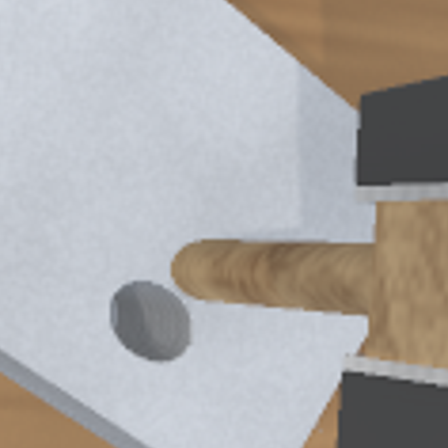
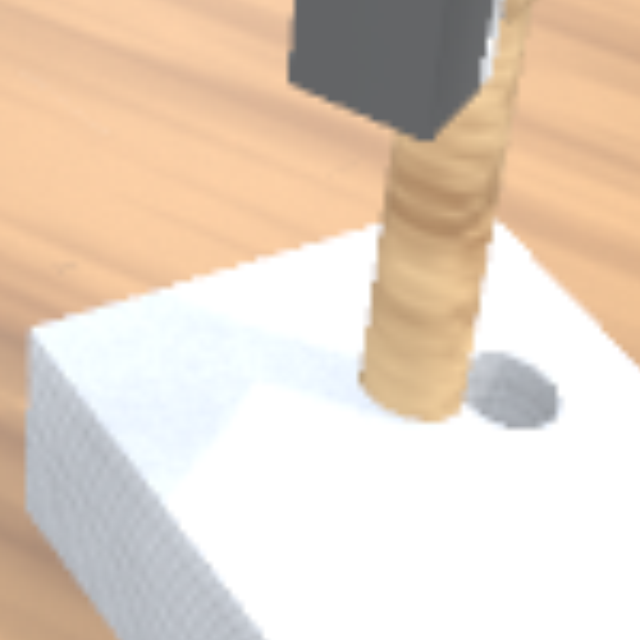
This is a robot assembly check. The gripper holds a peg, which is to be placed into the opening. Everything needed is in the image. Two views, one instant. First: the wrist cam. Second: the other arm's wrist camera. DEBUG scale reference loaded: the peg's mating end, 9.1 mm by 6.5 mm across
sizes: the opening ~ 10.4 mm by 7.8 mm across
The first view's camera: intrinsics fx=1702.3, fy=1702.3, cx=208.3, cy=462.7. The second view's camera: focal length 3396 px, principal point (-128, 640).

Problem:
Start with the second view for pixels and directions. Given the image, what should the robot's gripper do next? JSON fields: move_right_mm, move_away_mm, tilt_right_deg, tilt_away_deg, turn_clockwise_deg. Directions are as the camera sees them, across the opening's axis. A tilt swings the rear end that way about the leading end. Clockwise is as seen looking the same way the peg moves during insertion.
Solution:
{"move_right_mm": 7.7, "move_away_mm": 2.8, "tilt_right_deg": -1, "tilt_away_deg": 3, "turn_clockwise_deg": 30}
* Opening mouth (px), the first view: (152, 321)
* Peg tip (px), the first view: (209, 270)
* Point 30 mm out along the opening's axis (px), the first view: (295, 350)
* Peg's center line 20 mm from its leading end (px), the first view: (299, 275)
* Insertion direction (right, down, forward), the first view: [-0.46, -0.16, 0.87]
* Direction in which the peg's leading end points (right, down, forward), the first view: [-0.43, -0.13, 0.89]
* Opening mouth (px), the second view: (507, 389)
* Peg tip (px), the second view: (410, 390)
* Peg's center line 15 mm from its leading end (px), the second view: (432, 251)
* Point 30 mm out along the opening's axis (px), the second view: (554, 88)
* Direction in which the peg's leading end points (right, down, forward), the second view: [0.00, 0.68, 0.73]
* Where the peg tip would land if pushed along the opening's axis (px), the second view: (409, 398)
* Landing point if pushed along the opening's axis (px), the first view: (205, 269)
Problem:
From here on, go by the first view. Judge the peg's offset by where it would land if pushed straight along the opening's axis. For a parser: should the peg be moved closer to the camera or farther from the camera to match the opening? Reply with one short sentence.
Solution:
It should be moved closer to the camera.
